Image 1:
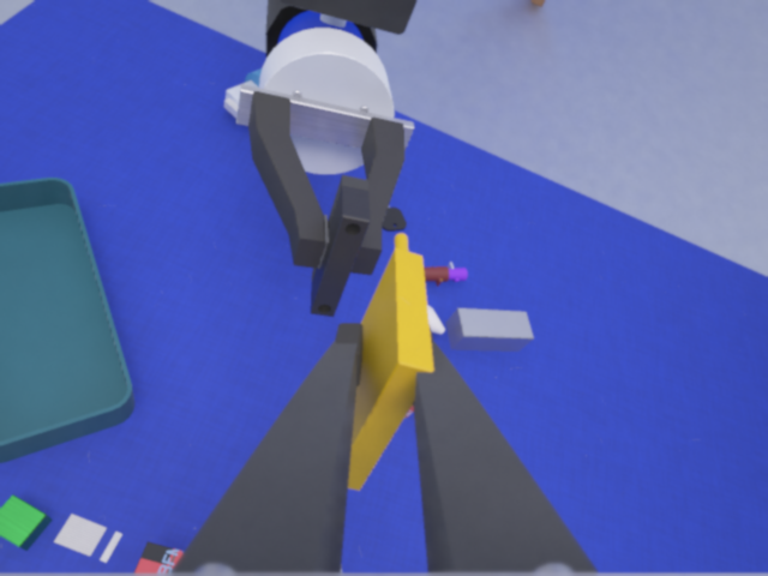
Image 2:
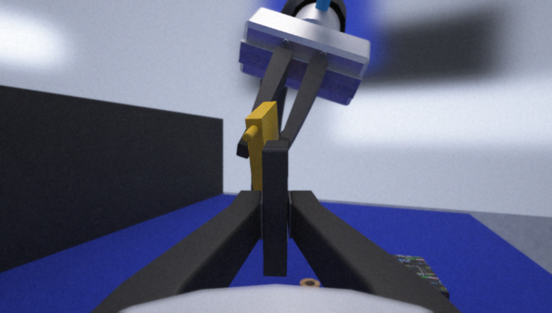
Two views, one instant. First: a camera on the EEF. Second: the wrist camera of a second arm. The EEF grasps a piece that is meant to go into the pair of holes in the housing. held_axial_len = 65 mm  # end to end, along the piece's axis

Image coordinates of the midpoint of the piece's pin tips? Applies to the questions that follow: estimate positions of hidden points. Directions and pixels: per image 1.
(378, 286)
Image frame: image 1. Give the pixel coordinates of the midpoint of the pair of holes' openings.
(337, 272)
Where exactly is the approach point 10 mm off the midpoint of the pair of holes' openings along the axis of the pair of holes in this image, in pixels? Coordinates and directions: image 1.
(337, 291)
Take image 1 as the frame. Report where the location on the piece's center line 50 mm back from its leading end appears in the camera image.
(377, 390)
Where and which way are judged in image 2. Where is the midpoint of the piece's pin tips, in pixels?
(251, 179)
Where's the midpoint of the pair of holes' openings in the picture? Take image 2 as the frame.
(277, 196)
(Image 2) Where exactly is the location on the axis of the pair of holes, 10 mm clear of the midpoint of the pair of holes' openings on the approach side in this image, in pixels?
(278, 189)
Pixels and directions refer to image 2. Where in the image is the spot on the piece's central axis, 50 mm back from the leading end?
(269, 147)
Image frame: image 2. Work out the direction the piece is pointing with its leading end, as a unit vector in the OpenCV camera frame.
[-0.16, 0.36, -0.92]
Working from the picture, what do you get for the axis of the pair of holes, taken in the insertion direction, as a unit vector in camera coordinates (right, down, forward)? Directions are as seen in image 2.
[-0.05, 0.22, -0.97]
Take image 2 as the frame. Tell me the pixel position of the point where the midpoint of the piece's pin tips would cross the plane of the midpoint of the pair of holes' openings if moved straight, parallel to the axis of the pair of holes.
(248, 185)
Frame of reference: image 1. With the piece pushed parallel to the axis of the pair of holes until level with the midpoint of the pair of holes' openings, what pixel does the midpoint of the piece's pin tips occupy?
(377, 268)
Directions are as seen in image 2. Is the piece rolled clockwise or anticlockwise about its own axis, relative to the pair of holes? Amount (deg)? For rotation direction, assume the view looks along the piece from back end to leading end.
clockwise, 3.1 degrees
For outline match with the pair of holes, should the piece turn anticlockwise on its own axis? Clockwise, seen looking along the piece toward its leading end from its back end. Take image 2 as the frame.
yes
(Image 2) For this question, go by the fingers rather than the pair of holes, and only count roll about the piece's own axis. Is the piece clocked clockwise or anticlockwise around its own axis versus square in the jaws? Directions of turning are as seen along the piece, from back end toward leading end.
clockwise
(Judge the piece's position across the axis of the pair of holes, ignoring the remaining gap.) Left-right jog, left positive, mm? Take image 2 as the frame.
-15.1 mm
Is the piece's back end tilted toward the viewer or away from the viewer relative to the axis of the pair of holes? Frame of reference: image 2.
toward
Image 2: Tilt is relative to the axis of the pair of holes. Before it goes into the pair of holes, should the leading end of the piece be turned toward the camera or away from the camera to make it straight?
toward
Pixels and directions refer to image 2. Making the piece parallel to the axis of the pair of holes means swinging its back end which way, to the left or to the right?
left
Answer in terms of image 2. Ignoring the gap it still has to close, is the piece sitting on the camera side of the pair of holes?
Yes
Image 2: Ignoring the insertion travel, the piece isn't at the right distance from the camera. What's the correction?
Move it farther from the camera.
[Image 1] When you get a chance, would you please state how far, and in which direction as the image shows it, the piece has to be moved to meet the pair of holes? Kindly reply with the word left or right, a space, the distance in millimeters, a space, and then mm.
left 15.1 mm
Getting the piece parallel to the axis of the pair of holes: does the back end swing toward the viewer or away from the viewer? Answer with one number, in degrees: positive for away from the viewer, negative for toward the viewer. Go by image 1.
10.2
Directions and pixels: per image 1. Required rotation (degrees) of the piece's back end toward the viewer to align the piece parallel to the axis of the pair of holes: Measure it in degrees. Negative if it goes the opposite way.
-10.2
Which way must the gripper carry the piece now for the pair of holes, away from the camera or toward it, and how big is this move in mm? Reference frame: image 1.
Away from the camera, 1.0 mm.
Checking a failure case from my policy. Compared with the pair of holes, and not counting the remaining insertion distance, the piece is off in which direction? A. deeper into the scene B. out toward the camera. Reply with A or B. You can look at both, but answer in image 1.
B
